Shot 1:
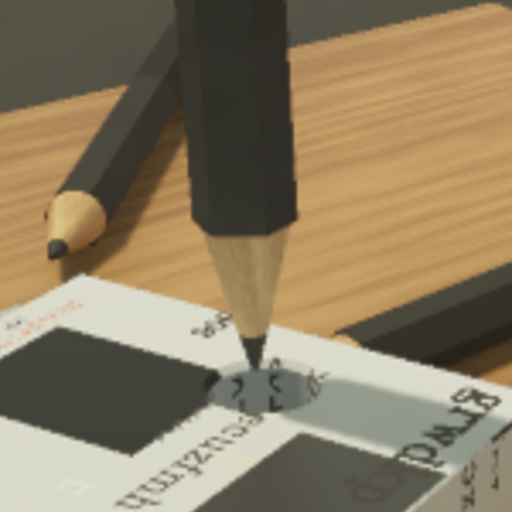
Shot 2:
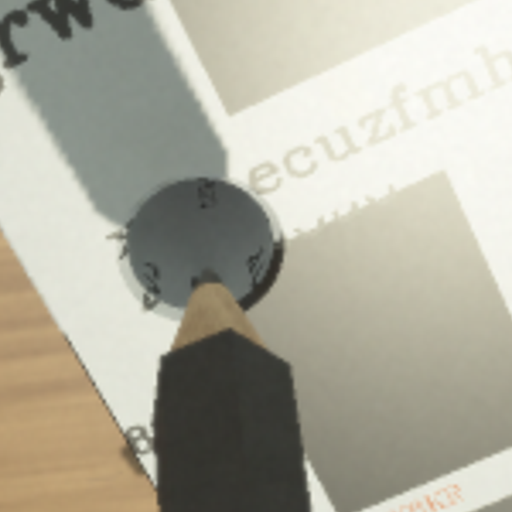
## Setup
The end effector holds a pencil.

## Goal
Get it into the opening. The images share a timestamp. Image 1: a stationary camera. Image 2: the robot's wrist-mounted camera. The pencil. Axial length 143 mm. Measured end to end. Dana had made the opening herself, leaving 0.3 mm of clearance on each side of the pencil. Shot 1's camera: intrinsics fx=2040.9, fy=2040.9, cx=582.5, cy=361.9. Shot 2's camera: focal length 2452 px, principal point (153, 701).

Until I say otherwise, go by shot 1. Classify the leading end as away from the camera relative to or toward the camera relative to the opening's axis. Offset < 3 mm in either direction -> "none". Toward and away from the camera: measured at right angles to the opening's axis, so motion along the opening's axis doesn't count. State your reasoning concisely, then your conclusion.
Shot 1: leading end at (255, 366), opening at (264, 385)
Shot 2: leading end at (208, 273), opening at (200, 250)
Let g be the gap along the axis, d the offset away from shot 1's camera, and s the offset to the right in shot 1
s ≈ -0.9 mm
In shot 1 it looks 2.0 mm out along the axis: 0.89 g + 0.45 d = 2.0
In shot 2 it looks 0.4 mm across the axis (right is positive): -0.56 d - 0.83 s = 0.4
Solving: g = 1.9 mm, d = 0.6 mm
Answer: none

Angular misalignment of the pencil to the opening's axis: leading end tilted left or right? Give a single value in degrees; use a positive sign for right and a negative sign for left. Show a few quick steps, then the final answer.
Leading end at (255, 366)
30 mm back along its center line: (236, 96)
If it were straight, that would be at (244, 99)
The difference has a component of 7.7 px left
At about 10.07 px/mm, that's 7.7 / 10.07 = 0.8 mm
Its rear end leans asin(0.8 / 30) = 2° that way, so its leading end points right
Answer: +2

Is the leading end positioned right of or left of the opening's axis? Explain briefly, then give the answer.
Leading end at (255, 366), opening at (264, 385)
Gap along the axis ≈ 1.9 mm
Pushed straight in, it lands at (255, 382)
Its miss has a component of 8.5 px left
Scale that way ≈ 9.44 px/mm
Offset = 8.5 / 9.44 = 0.9 mm
Answer: Left

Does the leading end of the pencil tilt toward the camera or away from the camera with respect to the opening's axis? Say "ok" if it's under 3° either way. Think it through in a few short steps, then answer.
Leading end at (255, 366)
30 mm back along its center line: (236, 96)
If it were straight, that would be at (244, 99)
The difference has a component of 3.9 px away from the camera
At about 3.28 px/mm, that's 3.9 / 3.28 = 1.2 mm
Its rear end leans asin(1.2 / 30) = 2° that way, so its leading end points toward the camera
Answer: ok

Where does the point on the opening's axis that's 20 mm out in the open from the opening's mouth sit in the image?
(257, 212)

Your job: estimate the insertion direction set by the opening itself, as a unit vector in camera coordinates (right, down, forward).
[-0.04, 0.89, 0.44]

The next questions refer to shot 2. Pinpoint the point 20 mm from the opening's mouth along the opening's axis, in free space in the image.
(214, 381)

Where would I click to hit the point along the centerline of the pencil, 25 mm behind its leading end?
(227, 458)

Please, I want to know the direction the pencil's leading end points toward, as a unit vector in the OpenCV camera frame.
[-0.04, -0.65, 0.76]

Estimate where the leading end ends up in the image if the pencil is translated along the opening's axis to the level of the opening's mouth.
(206, 261)

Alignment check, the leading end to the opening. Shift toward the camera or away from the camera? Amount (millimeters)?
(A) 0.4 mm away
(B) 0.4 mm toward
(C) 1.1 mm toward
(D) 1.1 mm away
C

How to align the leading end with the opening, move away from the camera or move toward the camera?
Toward
